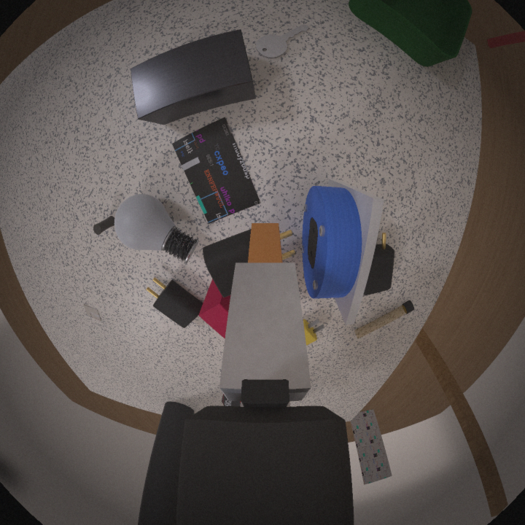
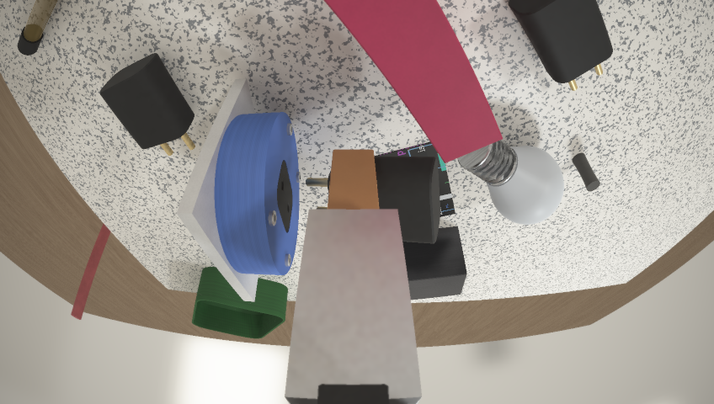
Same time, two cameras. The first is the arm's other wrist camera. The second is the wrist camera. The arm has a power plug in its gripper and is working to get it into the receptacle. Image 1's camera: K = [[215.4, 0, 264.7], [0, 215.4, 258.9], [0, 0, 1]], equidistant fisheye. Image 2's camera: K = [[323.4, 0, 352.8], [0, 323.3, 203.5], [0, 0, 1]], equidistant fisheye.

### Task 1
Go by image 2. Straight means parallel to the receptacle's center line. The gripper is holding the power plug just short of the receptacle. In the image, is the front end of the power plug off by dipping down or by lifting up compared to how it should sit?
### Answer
up
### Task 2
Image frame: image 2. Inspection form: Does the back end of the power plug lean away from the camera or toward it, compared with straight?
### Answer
The back end leans 21.8° toward the camera.
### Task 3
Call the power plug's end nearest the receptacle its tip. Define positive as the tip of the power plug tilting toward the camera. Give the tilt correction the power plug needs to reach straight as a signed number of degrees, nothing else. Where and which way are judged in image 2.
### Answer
21.8
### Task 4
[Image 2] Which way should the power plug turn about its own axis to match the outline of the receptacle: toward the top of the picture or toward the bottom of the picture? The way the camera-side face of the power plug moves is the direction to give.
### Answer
Down
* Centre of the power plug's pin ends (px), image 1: [293, 242]
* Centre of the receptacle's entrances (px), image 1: [312, 242]
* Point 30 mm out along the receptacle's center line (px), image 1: [272, 242]
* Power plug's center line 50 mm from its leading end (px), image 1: [230, 266]
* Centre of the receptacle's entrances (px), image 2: [285, 197]
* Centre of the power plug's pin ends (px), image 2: [312, 196]
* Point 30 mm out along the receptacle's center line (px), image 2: [342, 197]
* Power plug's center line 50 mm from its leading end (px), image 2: [407, 200]
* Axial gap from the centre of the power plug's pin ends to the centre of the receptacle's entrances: 14.2 mm
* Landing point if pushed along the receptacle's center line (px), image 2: [285, 196]
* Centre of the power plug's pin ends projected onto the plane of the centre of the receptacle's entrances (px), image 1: [312, 242]
